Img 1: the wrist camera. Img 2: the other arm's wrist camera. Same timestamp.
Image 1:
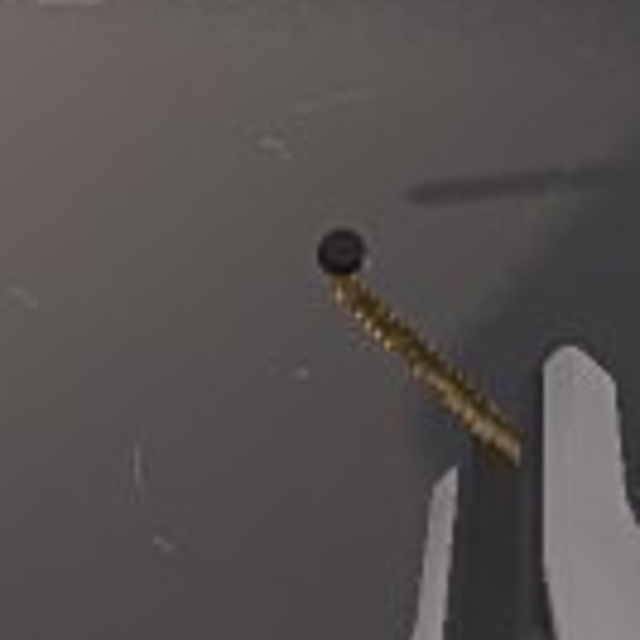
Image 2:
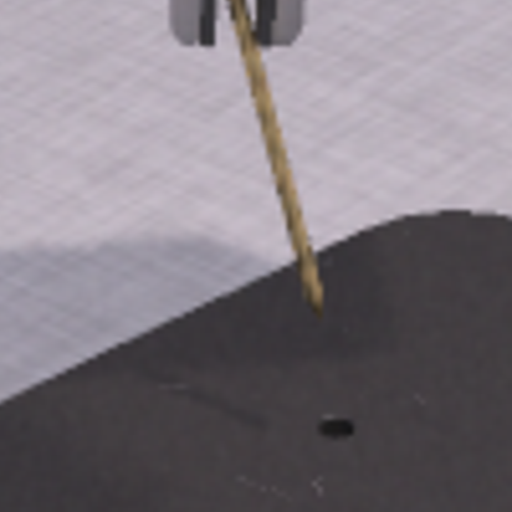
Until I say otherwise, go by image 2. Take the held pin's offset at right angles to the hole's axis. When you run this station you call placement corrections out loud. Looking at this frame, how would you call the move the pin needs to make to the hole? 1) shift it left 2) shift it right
2

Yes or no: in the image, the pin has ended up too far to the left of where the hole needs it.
Yes

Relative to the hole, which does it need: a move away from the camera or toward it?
away

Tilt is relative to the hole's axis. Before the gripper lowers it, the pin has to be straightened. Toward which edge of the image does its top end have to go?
Right

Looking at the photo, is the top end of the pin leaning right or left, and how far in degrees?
Left, 13°

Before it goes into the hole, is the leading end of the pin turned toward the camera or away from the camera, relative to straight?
toward

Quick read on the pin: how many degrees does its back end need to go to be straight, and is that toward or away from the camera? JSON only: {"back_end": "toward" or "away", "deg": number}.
{"back_end": "toward", "deg": 17}
